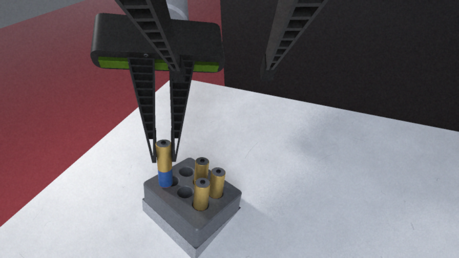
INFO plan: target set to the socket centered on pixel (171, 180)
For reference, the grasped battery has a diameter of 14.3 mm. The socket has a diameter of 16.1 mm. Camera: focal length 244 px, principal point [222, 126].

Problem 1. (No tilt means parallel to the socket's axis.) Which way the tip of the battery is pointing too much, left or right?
It points too much to the right.
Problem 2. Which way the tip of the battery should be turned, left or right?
It should be turned to the left.
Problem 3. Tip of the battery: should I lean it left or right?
Left.
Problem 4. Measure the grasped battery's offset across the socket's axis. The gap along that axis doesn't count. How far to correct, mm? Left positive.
-5.5 mm
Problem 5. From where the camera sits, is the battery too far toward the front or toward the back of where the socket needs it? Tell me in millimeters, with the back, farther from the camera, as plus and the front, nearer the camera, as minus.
-5.6 mm
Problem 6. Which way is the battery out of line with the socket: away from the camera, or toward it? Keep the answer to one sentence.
It is out of line toward the camera.
